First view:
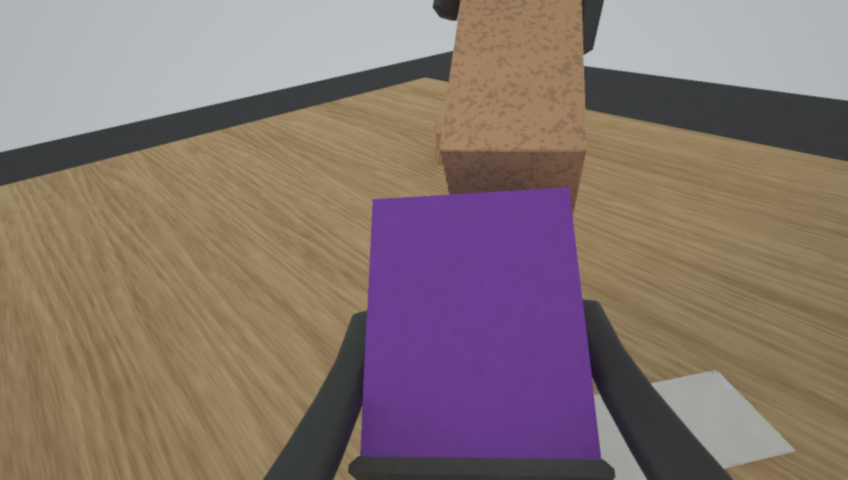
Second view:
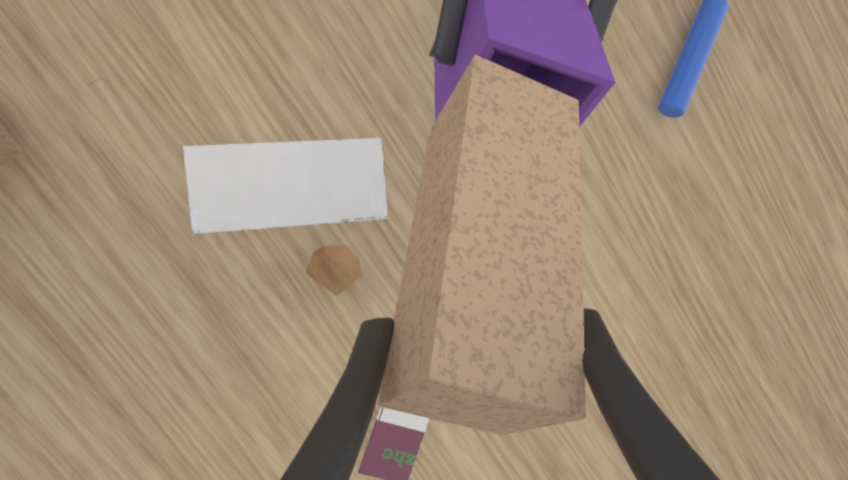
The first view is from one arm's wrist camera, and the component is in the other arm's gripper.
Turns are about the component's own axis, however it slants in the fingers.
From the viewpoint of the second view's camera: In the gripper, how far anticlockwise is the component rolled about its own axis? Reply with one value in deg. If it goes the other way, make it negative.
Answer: -28.1

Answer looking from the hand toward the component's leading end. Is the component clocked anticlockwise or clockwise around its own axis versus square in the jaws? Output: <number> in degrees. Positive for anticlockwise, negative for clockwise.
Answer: -28.1

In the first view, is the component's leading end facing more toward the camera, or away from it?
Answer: toward

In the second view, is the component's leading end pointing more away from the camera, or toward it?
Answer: away

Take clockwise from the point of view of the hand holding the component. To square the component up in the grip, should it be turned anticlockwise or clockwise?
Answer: anticlockwise
